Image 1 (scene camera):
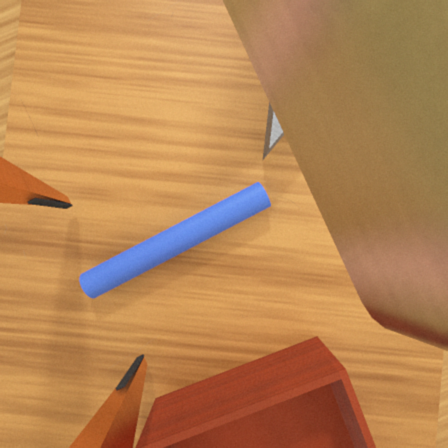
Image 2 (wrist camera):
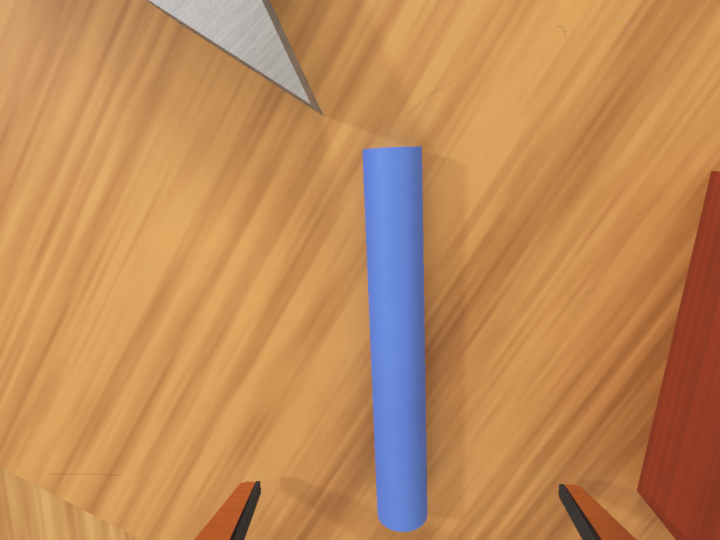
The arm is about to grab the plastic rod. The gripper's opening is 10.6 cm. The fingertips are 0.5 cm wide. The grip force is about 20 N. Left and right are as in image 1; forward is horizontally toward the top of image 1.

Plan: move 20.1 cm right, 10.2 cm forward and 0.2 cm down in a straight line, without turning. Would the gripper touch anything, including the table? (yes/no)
yes
